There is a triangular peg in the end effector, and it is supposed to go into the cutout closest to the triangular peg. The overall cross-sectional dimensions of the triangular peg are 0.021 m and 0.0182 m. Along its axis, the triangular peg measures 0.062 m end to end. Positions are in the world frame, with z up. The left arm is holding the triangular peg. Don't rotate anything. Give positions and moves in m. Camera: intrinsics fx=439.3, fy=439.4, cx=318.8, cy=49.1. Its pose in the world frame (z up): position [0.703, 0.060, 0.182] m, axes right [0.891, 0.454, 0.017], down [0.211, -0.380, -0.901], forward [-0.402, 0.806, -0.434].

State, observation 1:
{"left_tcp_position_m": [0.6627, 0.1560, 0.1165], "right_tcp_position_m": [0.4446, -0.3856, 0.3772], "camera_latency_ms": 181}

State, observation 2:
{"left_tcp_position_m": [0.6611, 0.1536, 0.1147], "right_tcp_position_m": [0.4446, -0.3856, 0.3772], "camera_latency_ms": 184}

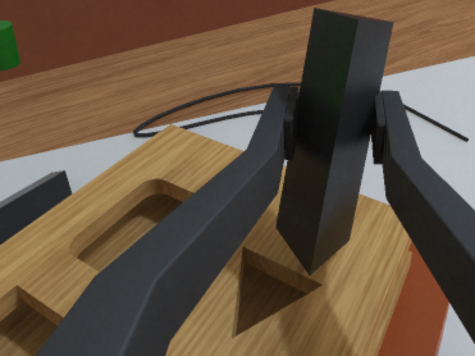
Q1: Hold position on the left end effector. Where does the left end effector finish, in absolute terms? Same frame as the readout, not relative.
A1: [0.6611, 0.1536, 0.1147]
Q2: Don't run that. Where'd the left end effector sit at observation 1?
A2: [0.6627, 0.1560, 0.1165]
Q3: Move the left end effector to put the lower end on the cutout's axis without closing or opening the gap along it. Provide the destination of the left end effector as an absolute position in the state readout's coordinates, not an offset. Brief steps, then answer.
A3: Now at [0.6611, 0.1536, 0.1147]
Move by [-0.0079, -0.0103, 0.0000]
x: 0.6611 - 0.0079 = 0.6532
y: 0.1536 - 0.0103 = 0.1433
z: 0.1147 + 0.0000 = 0.1147
Final answer: [0.6532, 0.1433, 0.1147]
